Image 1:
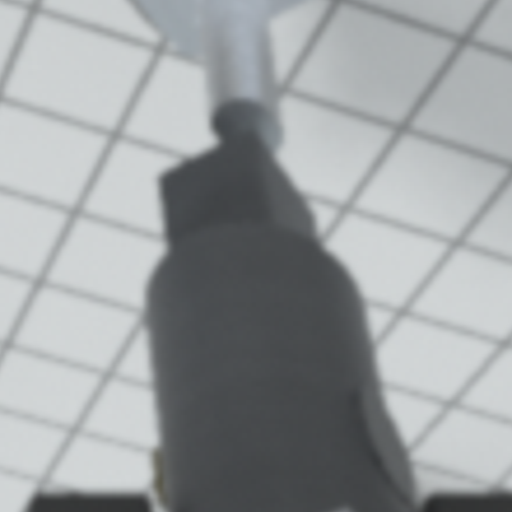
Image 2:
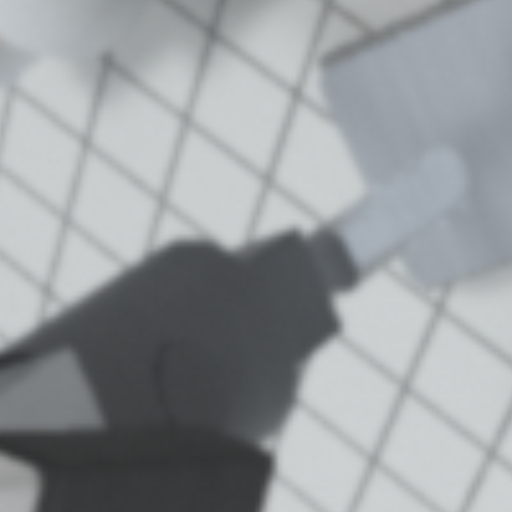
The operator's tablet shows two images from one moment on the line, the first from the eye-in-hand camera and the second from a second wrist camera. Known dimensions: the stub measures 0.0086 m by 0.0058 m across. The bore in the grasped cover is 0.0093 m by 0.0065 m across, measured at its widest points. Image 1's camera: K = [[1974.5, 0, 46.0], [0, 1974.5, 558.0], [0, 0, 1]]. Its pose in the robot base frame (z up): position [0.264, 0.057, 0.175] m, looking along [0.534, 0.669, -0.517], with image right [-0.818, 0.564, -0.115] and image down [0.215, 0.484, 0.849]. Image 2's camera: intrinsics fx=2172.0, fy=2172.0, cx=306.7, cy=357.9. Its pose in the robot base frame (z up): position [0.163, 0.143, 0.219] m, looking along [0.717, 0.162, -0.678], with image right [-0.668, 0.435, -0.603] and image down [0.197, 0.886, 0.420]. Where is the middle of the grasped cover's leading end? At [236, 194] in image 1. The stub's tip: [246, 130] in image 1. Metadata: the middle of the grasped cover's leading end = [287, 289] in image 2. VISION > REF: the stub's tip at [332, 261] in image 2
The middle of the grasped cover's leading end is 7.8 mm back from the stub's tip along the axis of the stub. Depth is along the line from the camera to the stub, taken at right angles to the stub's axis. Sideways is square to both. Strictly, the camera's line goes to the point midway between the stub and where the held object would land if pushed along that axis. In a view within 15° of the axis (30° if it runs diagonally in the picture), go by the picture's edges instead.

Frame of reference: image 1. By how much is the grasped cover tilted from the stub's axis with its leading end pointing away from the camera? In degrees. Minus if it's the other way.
1
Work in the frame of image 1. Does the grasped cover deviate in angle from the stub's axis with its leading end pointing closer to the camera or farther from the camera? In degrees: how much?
Farther, 1°
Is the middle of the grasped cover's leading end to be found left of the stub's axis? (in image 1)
Yes
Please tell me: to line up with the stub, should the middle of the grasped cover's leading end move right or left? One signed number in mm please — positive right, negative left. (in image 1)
1.6
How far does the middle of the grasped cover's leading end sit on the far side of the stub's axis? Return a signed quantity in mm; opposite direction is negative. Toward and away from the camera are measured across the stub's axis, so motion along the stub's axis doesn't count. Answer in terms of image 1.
0.7
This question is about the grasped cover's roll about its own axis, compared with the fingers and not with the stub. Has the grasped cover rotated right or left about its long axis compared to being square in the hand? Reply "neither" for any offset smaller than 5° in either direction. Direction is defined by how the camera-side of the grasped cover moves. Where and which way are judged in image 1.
Left
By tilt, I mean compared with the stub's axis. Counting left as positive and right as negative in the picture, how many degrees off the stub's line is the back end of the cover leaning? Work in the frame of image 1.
-2°
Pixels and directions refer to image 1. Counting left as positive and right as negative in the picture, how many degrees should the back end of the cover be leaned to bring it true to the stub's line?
2°
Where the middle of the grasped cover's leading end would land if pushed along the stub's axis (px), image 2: [320, 265]
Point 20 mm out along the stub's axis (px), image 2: [244, 325]
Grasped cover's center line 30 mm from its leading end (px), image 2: [152, 389]
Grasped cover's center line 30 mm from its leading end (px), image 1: [275, 433]
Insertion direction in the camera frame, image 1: [-0.02, -0.80, 0.59]
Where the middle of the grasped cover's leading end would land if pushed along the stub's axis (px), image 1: [230, 138]
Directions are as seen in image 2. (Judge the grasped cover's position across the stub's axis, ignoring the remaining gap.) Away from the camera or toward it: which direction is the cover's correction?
Toward the camera.
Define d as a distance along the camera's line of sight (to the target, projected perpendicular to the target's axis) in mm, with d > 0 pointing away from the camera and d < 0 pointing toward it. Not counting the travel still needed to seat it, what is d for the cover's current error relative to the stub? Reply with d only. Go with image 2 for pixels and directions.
1.7
